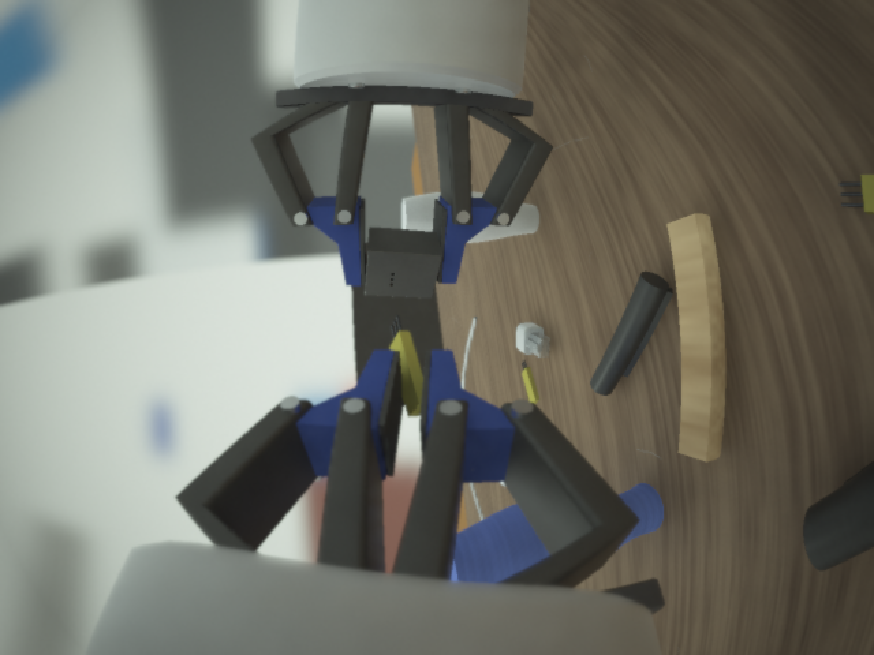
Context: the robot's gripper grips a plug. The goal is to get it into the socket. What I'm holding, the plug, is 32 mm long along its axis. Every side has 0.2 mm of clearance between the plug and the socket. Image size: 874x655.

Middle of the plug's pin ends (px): [394, 321]
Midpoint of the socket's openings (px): [392, 279]
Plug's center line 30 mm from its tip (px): [417, 405]
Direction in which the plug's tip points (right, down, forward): [-0.27, -0.80, 0.54]
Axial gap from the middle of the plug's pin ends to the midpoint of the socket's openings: 20.8 mm
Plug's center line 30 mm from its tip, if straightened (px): [400, 402]
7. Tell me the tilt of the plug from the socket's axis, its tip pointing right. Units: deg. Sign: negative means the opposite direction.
-9
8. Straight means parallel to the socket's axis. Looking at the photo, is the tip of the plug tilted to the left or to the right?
To the left.
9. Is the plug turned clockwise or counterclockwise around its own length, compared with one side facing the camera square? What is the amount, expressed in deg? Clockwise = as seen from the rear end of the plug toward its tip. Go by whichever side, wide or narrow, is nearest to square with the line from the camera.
Clockwise, 29°
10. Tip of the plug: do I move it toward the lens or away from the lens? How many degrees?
Away from the lens, 7°
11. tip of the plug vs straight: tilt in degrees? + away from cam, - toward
-7°
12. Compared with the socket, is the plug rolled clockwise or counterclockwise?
Clockwise
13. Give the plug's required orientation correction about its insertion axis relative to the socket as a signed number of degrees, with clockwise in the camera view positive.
-14°
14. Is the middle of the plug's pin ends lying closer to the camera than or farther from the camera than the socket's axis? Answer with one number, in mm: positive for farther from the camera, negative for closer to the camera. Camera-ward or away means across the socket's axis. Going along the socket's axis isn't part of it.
0.0
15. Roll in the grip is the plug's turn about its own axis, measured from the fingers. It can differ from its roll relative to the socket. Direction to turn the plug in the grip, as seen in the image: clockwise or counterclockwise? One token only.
counterclockwise
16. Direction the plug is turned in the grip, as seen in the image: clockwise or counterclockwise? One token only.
clockwise
